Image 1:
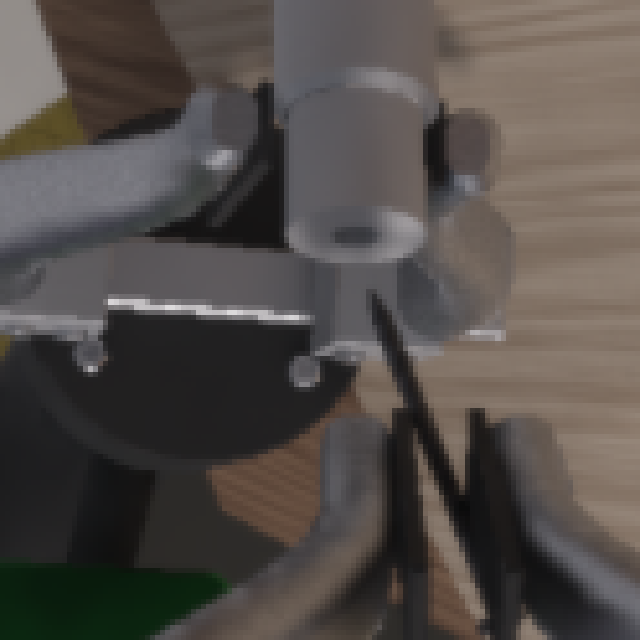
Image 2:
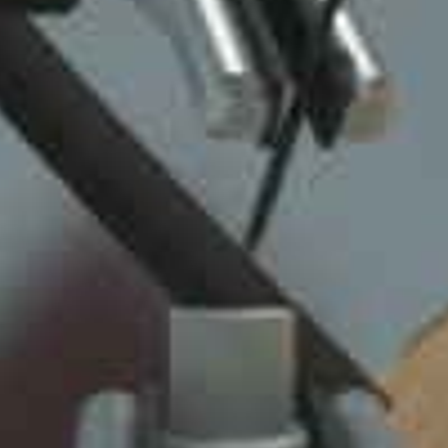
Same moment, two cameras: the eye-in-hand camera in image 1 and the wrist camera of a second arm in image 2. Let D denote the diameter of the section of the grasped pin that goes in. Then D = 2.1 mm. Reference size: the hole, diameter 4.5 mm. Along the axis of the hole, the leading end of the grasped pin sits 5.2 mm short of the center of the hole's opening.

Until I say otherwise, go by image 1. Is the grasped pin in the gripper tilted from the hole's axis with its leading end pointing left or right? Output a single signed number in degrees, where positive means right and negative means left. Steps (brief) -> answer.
Leading end at (369,288)
20 mm back along its center line: (446,480)
If it were straight, that would be at (371,493)
The difference has a component of 75.2 px right
At about 11.07 px/mm, that's 75.2 / 11.07 = 6.8 mm
Its rear end leans asin(6.8 / 20) = 20° that way, so its leading end points left
Answer: -20
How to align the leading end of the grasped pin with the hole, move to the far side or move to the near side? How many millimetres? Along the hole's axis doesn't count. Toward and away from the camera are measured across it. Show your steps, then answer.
Image 1: leading end at (369,288), hole at (356,236)
Image 2: leading end at (244,263), hole at (232,312)
Let g be the gap along the axis, d the offset away from image 1's camera, and s the offset to the right in image 1
s ≈ 1.3 mm
In image 1 it looks 4.9 mm out along the axis: 0.91 g + 0.42 d = 4.9
In image 2 it looks 5.2 mm out along the axis: 1.0 g - 0.07 d + 0.02 s = 5.2
Solving: g = 5.2 mm, d = 0.4 mm
Answer: 0.4 mm to the near side
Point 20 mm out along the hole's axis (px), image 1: (357,437)
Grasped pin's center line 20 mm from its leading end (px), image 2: (304,87)
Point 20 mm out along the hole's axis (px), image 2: (231,123)
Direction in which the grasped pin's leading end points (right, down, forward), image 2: [-0.32, 0.95, 0.02]
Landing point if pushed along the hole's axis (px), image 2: (244,312)
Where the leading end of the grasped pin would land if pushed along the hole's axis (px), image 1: (369,238)
